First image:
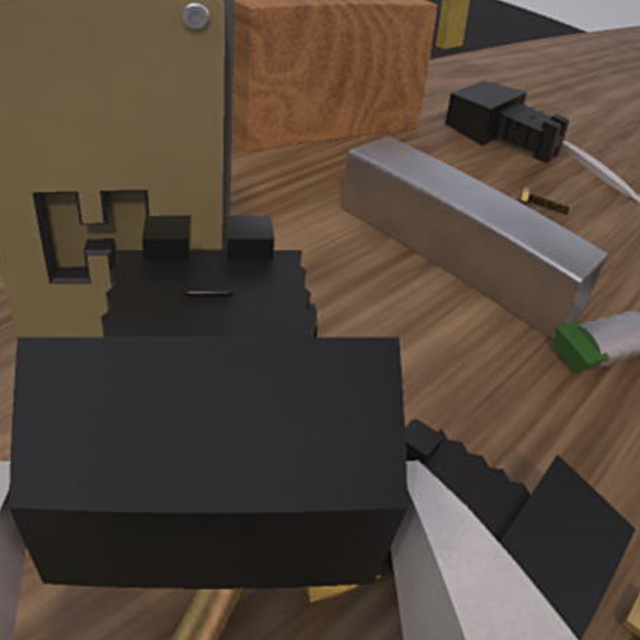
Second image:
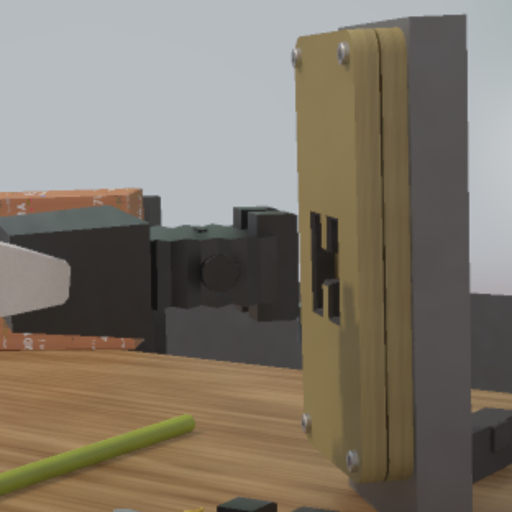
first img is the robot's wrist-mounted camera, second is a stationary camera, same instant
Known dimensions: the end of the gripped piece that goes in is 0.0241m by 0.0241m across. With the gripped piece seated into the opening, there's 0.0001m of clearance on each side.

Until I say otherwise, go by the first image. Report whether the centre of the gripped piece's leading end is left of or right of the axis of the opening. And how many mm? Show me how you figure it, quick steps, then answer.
Leading end at [208, 263], opening at [95, 239]
Gap along the axis ≈ 16.5 mm
Pushed straight in, it lands at [209, 220]
Its miss has a component of 110.2 px right
Scale that way ≈ 4.37 px/mm
Offset = 110.2 / 4.37 = 25.2 mm
Final answer: right, 25.2 mm
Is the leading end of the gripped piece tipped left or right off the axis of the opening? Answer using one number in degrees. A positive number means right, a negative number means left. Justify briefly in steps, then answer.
Leading end at [208, 263]
50 mm back along its center line: [208, 459]
If it were straight, that would be at [201, 464]
The difference has a component of 5.0 px right
At about 6.73 px/mm, that's 5.0 / 6.73 = 0.7 mm
Its tail end leans asin(0.7 / 50) = 1° that way, so its leading end points left
Final answer: -1
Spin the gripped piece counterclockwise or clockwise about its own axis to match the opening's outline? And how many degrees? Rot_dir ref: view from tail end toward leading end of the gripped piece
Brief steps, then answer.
Across its leading end, its midline runs from [152, 263] to [264, 263]
Matched to the opening, that would run from [152, 263] to [264, 263]
So it's rolled about 0°
Final answer: 0°
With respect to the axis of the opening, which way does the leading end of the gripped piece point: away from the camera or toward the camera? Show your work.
If it were straight, the gripped piece would be seen about 36° from end-on
It's seen about 35° from end-on
Its tail end leans 36 - 35 = 1° toward the camera, so its leading end points away from the camera
Final answer: away
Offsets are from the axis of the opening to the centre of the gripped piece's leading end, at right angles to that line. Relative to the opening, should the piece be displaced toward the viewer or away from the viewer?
Away from the viewer
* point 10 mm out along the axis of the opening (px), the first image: [87, 264]
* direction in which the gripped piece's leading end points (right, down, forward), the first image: [0.00, -0.68, 0.73]
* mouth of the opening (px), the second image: [324, 267]
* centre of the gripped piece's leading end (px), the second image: [285, 261]
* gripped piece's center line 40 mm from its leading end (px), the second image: [114, 267]
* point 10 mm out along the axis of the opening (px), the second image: [285, 269]
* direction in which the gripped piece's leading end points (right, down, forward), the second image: [0.99, -0.04, 0.13]
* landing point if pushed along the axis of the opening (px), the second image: [354, 257]
